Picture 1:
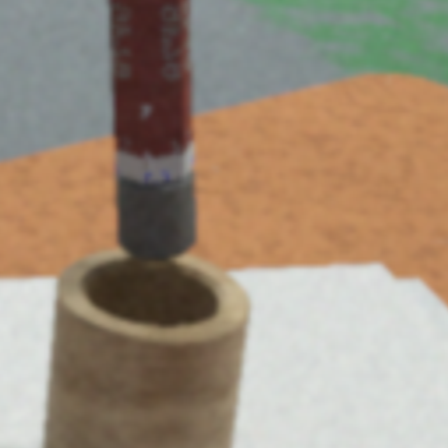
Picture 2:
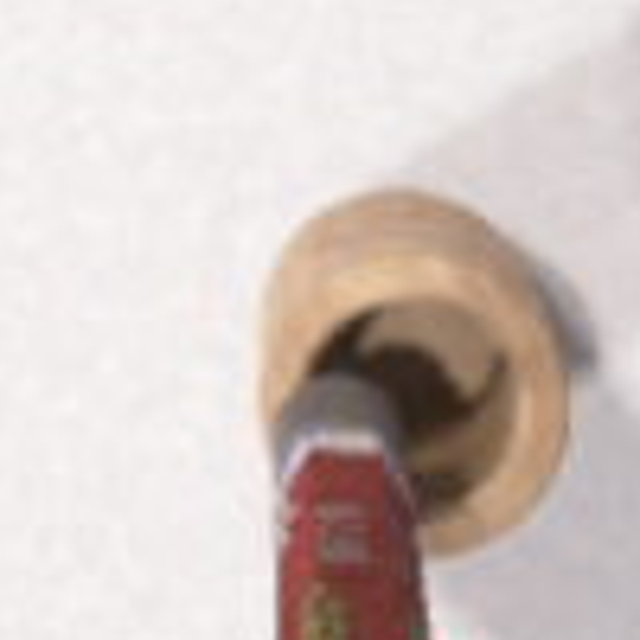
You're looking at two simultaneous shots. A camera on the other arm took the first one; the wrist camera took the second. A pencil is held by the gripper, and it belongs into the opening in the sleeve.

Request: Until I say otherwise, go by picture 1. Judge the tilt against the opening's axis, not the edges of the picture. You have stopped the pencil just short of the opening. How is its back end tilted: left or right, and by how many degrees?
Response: Left, 7°
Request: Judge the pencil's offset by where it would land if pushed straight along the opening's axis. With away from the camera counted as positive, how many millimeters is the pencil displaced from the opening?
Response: 6.3 mm
